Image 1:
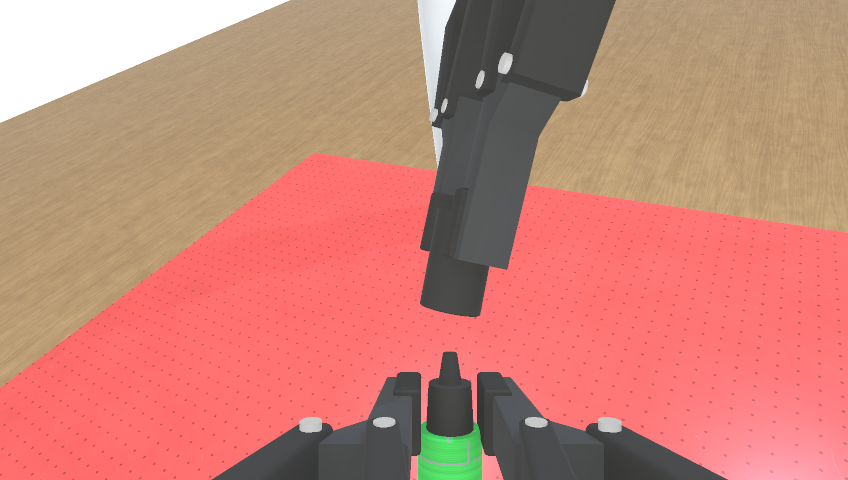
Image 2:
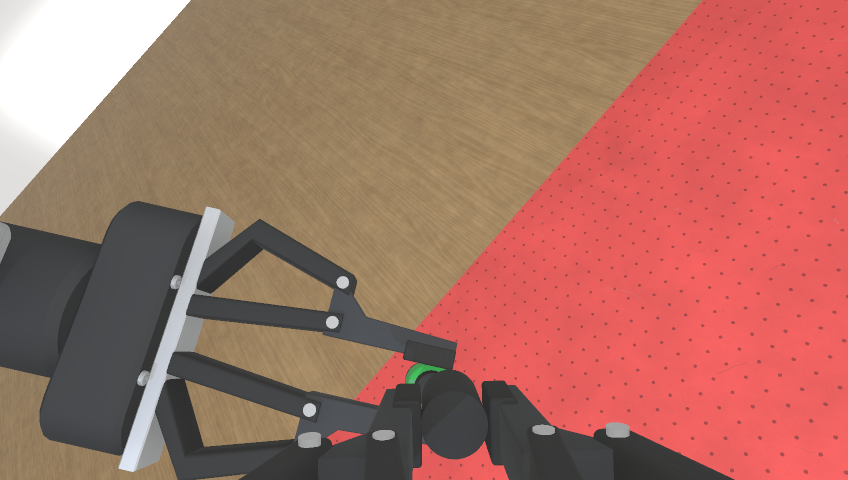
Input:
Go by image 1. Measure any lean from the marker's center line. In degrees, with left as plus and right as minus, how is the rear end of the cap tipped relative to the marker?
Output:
-11°
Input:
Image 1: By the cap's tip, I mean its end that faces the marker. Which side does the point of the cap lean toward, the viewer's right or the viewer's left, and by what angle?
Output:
The viewer's left, 11°
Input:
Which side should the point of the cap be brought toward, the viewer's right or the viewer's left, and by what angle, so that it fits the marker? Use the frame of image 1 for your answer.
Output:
The viewer's right, 11°
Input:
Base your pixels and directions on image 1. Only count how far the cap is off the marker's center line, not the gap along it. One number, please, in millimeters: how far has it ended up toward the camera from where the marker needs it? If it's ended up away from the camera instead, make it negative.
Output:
-4.2 mm
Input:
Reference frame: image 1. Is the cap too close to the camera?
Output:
No.
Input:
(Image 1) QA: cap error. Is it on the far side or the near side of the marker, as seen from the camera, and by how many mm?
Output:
Far side, 4.2 mm
